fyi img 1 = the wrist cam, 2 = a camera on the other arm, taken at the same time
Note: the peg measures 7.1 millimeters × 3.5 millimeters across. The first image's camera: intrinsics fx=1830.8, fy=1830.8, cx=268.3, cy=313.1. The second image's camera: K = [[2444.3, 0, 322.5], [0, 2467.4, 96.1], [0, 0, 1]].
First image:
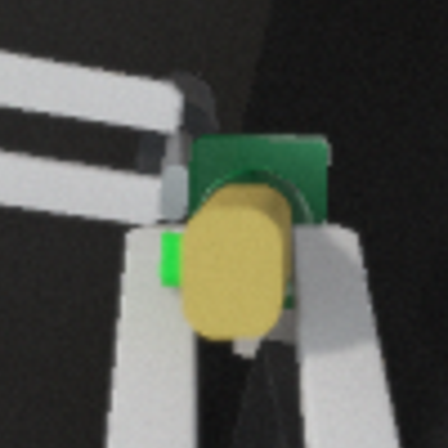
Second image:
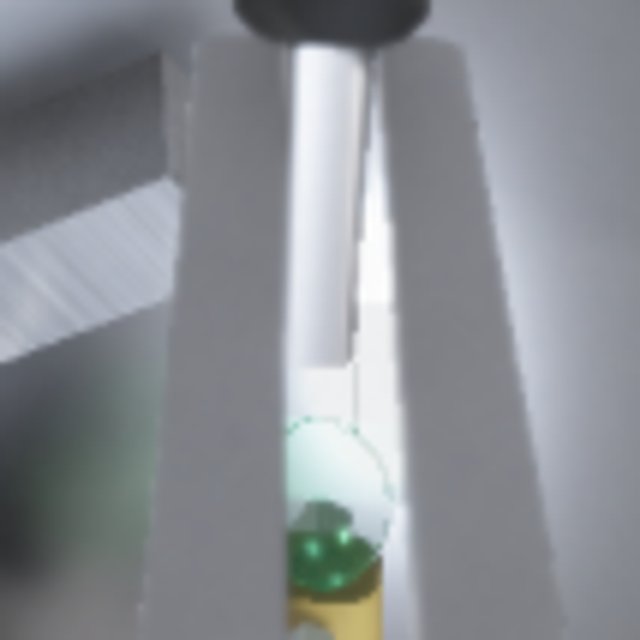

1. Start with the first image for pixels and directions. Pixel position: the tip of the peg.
[174, 193]
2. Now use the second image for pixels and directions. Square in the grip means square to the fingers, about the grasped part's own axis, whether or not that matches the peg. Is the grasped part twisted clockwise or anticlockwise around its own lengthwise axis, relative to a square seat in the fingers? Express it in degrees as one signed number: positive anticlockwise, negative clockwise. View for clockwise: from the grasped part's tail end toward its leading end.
0
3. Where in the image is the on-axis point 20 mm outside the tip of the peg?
[307, 497]
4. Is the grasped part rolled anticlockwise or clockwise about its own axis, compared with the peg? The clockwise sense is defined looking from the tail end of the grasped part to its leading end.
anticlockwise
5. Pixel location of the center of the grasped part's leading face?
[316, 354]
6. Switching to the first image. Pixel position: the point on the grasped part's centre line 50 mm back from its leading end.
[234, 267]
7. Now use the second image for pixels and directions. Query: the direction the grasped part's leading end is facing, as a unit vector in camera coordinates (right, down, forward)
[-0.02, -0.79, -0.62]
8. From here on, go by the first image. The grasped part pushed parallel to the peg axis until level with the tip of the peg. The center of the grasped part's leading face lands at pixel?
[258, 199]
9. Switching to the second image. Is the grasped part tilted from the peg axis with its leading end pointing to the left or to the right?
left
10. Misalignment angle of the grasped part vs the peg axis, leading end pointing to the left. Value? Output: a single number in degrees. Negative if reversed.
3
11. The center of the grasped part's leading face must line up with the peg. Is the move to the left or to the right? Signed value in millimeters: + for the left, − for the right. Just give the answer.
0.2
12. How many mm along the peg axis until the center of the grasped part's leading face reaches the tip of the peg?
12.5 mm
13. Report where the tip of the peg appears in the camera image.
[314, 351]
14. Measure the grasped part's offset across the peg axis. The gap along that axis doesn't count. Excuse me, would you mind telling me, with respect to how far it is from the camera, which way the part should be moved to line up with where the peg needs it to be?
Nearer the camera
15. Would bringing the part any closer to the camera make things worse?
No
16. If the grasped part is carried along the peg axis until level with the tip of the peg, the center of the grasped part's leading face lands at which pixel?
[321, 261]
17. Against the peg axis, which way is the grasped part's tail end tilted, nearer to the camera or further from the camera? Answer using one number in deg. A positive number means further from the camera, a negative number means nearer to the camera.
-5
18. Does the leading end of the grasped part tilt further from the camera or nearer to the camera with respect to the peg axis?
further
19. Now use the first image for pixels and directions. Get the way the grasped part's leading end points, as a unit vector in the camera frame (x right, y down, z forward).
[0.05, -0.15, 0.99]
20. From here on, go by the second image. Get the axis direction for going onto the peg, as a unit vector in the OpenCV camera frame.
[0.03, -0.72, -0.69]
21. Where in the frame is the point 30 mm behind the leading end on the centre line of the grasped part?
[323, 573]
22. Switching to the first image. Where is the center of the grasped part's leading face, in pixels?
[261, 215]
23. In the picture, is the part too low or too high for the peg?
It's too low in the picture.
